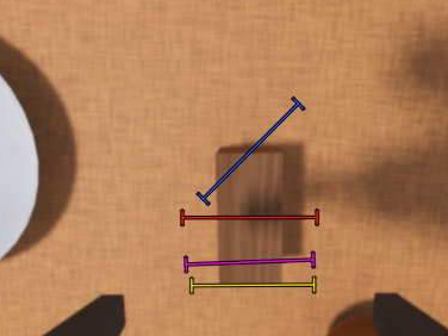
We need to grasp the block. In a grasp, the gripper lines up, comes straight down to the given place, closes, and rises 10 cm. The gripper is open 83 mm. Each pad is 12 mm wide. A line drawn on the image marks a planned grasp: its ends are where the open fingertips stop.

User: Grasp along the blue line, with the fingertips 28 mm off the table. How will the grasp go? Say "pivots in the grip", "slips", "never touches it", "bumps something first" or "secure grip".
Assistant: slips
